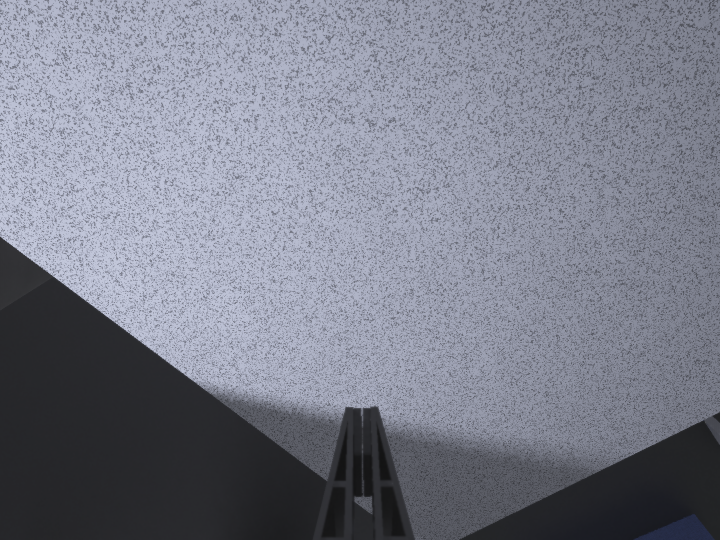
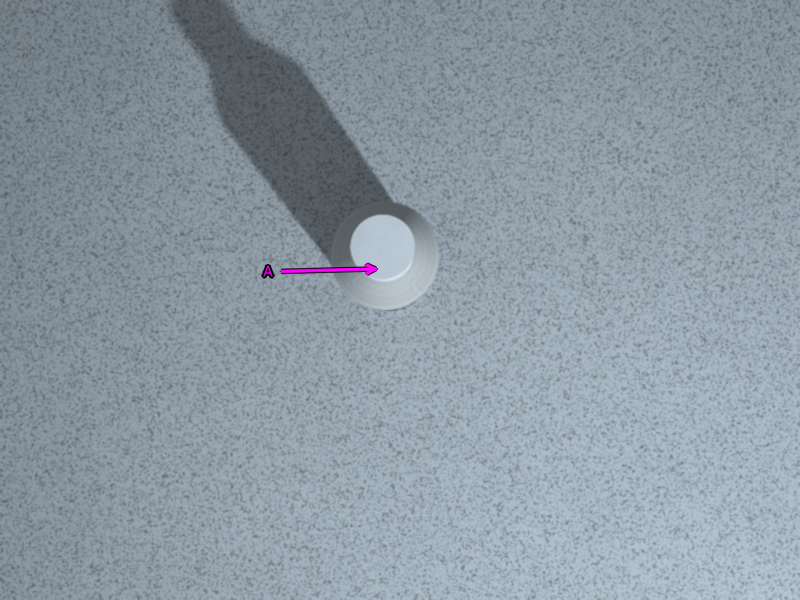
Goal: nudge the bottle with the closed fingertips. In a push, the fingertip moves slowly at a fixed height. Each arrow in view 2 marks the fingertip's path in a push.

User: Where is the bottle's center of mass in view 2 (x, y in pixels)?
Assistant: (386, 261)
